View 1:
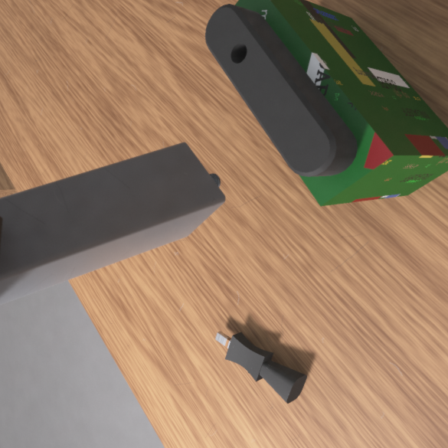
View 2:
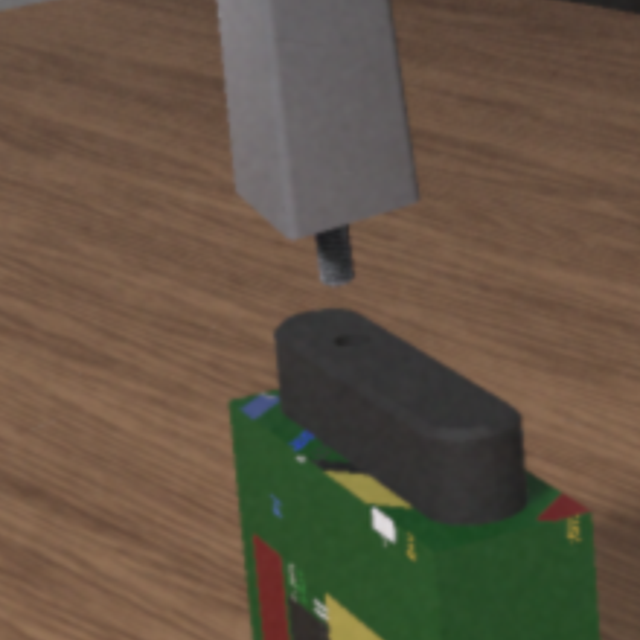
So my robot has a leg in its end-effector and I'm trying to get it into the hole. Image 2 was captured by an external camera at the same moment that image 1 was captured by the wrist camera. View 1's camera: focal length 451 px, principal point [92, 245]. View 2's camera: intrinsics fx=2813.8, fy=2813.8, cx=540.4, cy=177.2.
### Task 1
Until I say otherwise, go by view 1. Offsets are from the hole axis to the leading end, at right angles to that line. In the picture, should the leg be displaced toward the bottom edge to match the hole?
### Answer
No

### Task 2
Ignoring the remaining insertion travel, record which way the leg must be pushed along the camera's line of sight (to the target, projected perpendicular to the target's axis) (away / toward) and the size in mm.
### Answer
Away, 19.9 mm

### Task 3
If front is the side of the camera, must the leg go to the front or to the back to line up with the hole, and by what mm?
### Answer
To the back, 19.9 mm.

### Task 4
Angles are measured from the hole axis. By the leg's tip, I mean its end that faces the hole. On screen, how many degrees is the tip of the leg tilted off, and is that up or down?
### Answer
10°, up

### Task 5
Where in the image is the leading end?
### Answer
[214, 181]

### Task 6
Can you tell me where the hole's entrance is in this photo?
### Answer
[238, 53]

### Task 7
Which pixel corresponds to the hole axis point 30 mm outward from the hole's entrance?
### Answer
[186, 41]

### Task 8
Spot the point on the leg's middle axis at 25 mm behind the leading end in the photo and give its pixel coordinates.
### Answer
[165, 197]

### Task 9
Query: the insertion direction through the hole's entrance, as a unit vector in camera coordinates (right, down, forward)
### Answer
[0.80, -0.11, 0.59]

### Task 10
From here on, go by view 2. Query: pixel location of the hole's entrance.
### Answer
[352, 340]

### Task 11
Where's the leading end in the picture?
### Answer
[337, 278]

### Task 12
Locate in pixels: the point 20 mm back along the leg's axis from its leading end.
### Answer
[324, 170]

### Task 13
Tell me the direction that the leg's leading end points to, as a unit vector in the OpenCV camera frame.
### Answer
[0.08, 0.90, 0.43]

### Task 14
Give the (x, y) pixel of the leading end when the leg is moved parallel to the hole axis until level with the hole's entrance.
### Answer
[351, 434]

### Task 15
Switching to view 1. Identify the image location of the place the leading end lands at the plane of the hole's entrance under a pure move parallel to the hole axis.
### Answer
[260, 179]

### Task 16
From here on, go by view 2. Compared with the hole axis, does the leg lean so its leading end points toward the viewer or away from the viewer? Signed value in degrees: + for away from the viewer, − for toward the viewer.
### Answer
+10
